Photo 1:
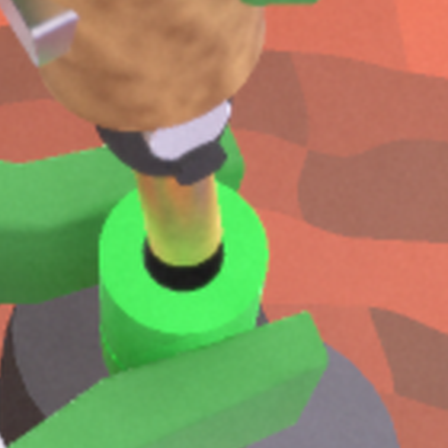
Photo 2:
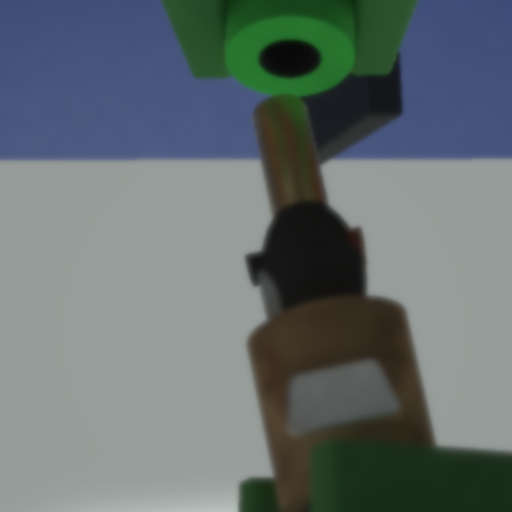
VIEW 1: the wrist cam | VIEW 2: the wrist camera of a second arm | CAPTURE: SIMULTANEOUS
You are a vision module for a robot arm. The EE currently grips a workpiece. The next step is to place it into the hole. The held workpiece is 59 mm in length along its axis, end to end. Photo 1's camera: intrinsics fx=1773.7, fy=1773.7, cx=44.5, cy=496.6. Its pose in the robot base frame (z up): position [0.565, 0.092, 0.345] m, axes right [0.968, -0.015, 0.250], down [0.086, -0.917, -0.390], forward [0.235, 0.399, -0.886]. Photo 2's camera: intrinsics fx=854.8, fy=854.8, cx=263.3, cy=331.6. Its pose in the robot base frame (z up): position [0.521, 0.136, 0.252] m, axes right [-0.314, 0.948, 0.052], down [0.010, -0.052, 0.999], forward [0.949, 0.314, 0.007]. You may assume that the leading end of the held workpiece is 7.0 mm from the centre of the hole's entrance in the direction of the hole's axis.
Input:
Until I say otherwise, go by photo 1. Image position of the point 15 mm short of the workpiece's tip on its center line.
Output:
(166, 129)

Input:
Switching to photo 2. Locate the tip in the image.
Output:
(278, 111)

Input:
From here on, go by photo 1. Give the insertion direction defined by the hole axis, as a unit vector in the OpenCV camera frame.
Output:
[0.04, 0.25, 0.97]

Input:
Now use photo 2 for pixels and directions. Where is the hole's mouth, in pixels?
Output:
(289, 59)

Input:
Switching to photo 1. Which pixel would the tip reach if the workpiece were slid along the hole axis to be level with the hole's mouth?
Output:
(182, 267)

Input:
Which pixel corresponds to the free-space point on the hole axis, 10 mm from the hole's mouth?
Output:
(187, 205)

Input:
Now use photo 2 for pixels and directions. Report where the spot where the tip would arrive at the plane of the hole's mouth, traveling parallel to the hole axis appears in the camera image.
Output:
(279, 56)

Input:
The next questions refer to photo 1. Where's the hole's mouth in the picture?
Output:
(183, 253)

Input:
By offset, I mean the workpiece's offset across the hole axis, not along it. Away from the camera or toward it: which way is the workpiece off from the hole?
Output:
toward

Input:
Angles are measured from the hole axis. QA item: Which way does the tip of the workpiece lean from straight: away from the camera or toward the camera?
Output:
The tip leans 8° toward the camera.

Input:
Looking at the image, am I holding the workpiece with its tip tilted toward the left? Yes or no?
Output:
No

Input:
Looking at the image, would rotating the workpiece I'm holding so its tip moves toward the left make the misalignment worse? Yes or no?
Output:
No

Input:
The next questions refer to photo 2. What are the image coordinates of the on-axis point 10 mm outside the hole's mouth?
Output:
(289, 138)

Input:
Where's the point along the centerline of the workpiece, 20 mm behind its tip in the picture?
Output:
(314, 274)

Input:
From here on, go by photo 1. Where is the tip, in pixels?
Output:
(185, 235)

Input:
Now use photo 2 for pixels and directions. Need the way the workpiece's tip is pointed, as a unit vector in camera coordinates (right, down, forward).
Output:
[-0.17, -0.91, 0.38]

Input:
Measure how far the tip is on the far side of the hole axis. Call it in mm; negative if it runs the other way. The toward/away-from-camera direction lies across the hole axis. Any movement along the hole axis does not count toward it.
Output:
-0.5
